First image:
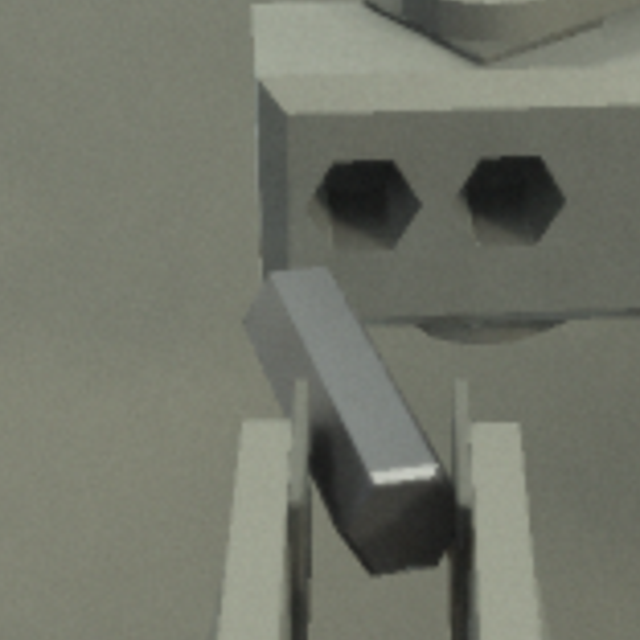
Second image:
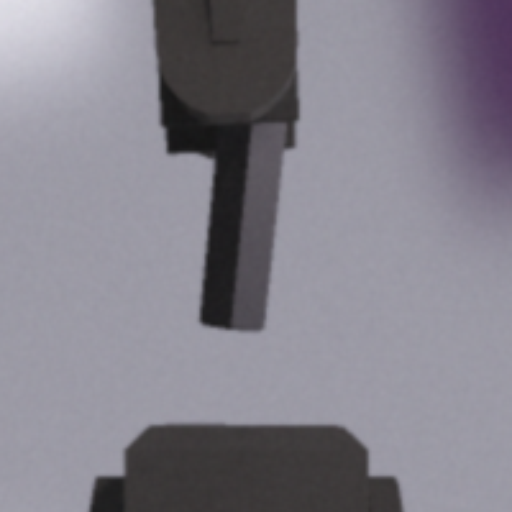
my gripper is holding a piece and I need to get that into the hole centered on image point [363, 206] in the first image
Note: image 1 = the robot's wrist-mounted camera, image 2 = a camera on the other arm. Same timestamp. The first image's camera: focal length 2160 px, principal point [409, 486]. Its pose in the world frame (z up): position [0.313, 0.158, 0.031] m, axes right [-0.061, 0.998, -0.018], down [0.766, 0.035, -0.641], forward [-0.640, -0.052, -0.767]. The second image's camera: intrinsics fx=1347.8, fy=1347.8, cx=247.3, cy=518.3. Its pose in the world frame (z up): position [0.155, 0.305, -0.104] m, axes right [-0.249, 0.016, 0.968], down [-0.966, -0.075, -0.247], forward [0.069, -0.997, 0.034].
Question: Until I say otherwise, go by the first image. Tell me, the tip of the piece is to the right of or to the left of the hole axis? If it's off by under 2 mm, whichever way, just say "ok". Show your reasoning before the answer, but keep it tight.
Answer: Leading end at [297, 312], hole at [363, 206]
Gap along the axis ≈ 12.1 mm
Pushed straight in, it lands at [291, 239]
Its miss has a component of 75.6 px to the left
Scale that way ≈ 11.72 px/mm
Offset = 75.6 / 11.72 = 6.5 mm
Answer: Left
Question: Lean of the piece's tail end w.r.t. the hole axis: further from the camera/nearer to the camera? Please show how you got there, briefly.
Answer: If it were straight, the piece would be seen about 31° from end-on
It's seen about 27° from end-on
Its tail end leans 31 - 27 = 4° nearer to the camera, so its leading end points further from the camera
Answer: Nearer
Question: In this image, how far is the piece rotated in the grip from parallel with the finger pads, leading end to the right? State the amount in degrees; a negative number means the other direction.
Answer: -14
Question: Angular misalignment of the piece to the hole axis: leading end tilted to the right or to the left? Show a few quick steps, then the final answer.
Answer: Leading end at [297, 312]
30 mm back along its center line: [387, 490]
If it were straight, that would be at [316, 533]
The difference has a component of 75.9 px to the right
At about 14.36 px/mm, that's 75.9 / 14.36 = 5.3 mm
Its tail end leans asin(5.3 / 30) = 10° that way, so its leading end points to the left
Answer: Left
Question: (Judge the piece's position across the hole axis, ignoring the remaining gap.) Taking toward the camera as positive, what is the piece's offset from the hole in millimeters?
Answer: -2.4 mm
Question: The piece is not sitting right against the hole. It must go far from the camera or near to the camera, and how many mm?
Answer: Near to the camera, by 2.4 mm.
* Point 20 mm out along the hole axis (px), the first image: [381, 329]
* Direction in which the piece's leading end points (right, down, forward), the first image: [-0.25, -0.48, 0.84]
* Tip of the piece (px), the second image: [231, 327]
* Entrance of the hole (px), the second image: [255, 424]
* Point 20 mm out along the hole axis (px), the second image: [256, 256]
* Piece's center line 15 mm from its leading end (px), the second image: [244, 204]
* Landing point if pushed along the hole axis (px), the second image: [231, 424]
